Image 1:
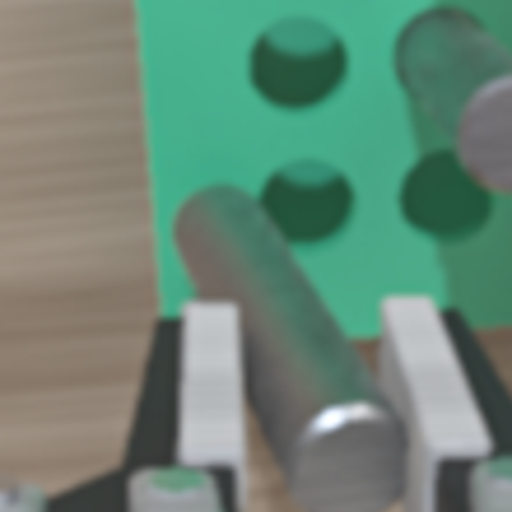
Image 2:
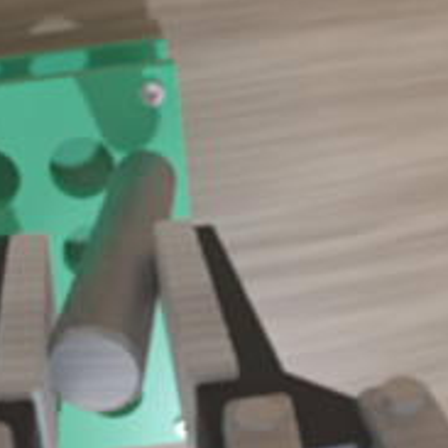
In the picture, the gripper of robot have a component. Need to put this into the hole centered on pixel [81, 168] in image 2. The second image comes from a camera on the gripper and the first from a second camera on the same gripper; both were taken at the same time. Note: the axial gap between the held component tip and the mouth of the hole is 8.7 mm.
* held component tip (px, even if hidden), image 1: (217, 227)
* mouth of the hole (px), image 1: (306, 207)
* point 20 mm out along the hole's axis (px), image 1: (318, 248)
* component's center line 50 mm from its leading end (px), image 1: (302, 378)
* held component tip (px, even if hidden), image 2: (145, 179)
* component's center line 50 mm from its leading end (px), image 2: (114, 293)
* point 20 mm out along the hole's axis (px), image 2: (82, 207)
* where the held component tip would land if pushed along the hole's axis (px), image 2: (142, 163)
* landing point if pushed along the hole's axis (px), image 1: (216, 210)
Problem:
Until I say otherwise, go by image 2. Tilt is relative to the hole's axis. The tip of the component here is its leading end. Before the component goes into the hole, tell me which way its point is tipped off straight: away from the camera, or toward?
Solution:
Away
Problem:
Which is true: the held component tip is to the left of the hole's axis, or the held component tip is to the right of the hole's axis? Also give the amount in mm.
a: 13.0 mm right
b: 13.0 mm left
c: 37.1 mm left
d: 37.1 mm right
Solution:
a
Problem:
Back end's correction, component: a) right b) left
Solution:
a
